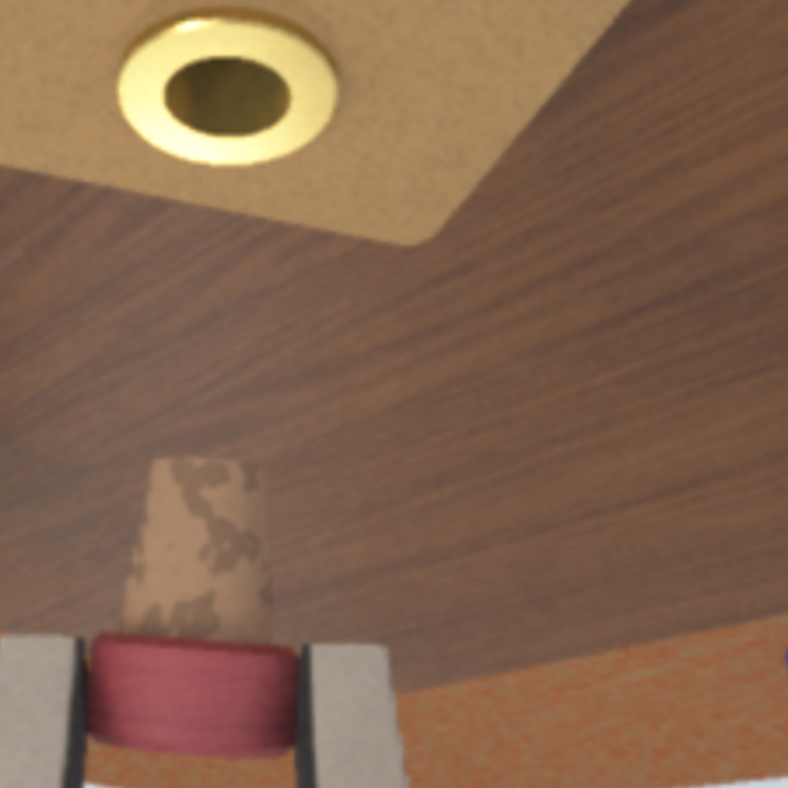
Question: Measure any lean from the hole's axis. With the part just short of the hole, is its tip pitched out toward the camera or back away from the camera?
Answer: Out toward the camera

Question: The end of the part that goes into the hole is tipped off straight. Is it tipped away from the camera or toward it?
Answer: toward

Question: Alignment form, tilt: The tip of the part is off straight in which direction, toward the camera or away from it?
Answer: The tip is off straight by 16° toward the camera.
